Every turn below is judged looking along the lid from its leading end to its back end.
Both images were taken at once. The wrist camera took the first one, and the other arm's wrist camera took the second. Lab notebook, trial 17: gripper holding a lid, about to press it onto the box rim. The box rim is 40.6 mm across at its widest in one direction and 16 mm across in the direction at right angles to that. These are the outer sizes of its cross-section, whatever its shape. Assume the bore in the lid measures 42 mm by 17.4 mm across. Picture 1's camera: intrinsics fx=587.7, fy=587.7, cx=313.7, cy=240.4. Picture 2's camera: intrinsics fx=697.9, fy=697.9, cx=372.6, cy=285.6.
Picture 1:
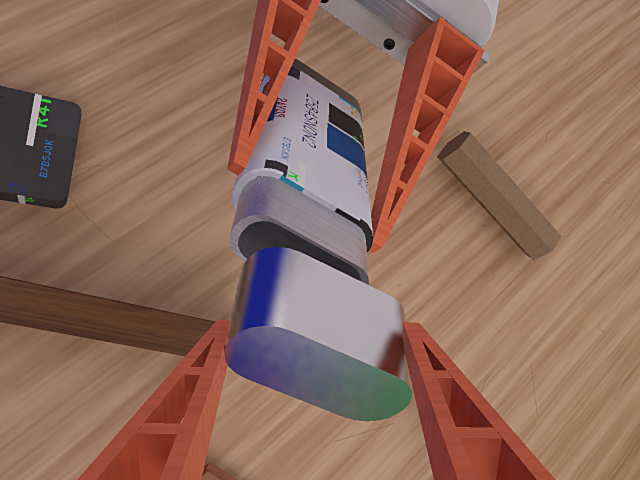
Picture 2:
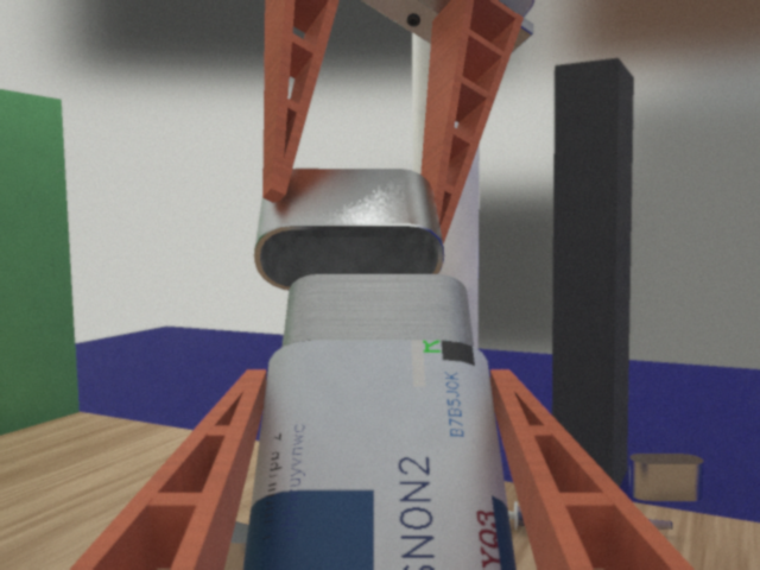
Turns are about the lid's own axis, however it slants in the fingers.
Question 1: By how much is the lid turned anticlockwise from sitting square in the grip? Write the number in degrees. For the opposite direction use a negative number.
31

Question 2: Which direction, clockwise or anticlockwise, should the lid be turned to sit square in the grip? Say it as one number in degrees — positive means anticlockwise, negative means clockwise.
-31
